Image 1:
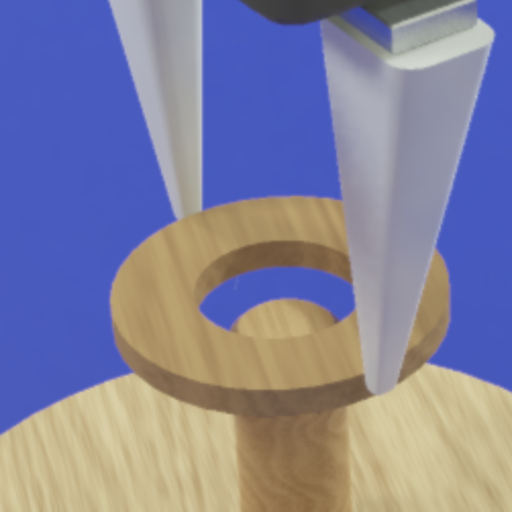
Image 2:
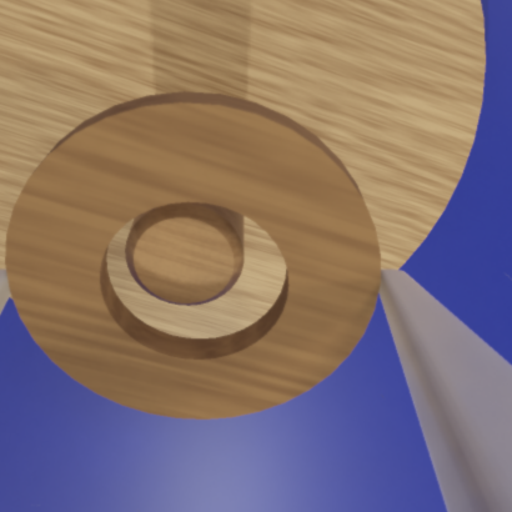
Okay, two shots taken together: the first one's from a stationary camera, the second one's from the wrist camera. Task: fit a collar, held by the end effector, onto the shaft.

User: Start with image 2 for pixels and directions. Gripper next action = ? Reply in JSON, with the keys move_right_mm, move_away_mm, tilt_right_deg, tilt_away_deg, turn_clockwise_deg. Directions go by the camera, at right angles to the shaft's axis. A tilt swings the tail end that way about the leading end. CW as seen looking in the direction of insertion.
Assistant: {"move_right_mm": -2.7, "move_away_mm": -0.2, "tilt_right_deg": 0, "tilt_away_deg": 0, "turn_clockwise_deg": 0}
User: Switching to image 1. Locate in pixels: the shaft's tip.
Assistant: (285, 326)
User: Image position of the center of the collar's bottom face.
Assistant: (281, 315)
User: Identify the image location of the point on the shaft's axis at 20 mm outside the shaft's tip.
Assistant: (280, 245)
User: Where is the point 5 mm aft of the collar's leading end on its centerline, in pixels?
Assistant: (280, 294)
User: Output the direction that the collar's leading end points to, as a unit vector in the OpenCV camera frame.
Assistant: [0.04, 0.87, 0.49]
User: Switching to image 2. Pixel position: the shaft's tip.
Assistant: (184, 262)
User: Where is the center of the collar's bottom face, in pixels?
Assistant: (196, 268)
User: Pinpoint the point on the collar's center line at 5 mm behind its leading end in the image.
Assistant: (195, 282)
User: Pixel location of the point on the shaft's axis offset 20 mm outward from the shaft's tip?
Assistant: (173, 324)
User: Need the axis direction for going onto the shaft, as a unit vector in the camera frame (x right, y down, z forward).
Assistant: [0.00, -0.52, 0.85]
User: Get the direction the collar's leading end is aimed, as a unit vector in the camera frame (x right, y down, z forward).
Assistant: [0.00, -0.52, 0.85]
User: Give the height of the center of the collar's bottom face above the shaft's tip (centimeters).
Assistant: 0.11 cm
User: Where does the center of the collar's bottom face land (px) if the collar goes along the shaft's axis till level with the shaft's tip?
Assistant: (197, 265)
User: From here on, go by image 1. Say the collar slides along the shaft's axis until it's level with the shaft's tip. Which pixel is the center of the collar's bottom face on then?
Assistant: (281, 319)
